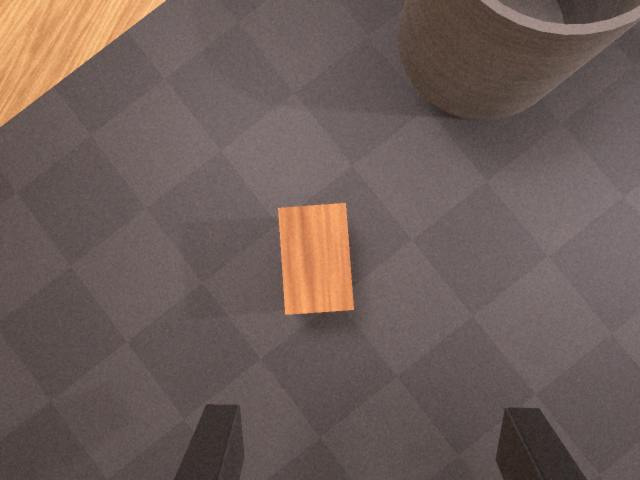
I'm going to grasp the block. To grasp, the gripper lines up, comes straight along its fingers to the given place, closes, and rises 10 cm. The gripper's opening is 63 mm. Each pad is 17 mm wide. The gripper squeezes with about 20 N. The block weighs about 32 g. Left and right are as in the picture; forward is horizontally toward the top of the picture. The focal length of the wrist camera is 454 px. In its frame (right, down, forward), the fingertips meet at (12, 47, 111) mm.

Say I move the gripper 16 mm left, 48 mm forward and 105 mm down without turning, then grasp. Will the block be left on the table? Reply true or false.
false
